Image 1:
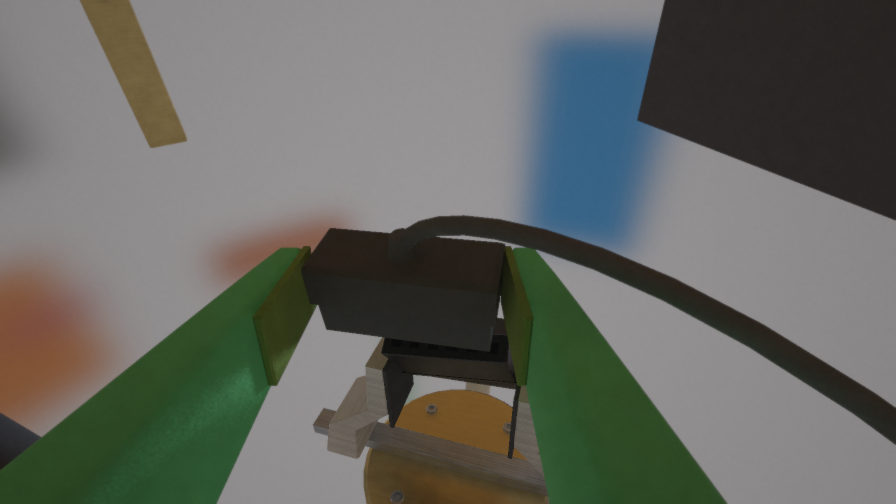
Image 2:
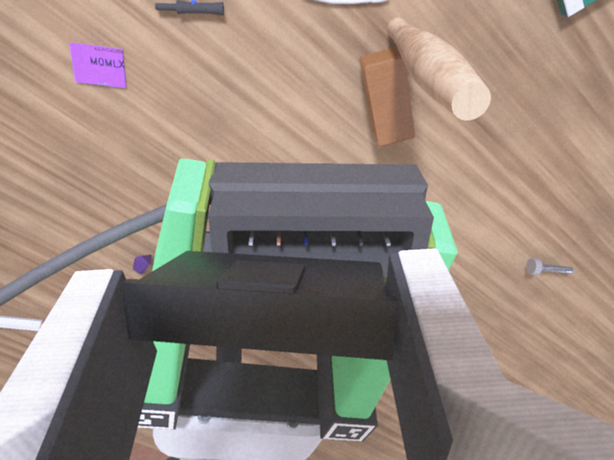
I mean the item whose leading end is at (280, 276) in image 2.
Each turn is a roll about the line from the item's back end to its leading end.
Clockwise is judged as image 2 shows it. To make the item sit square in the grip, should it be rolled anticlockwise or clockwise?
anticlockwise
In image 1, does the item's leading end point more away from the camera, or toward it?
toward
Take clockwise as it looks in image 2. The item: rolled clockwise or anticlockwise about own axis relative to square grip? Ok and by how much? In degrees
clockwise, 6 deg
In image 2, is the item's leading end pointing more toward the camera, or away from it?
away
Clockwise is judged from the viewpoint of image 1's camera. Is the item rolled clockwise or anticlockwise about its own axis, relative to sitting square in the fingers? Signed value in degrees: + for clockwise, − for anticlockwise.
-6
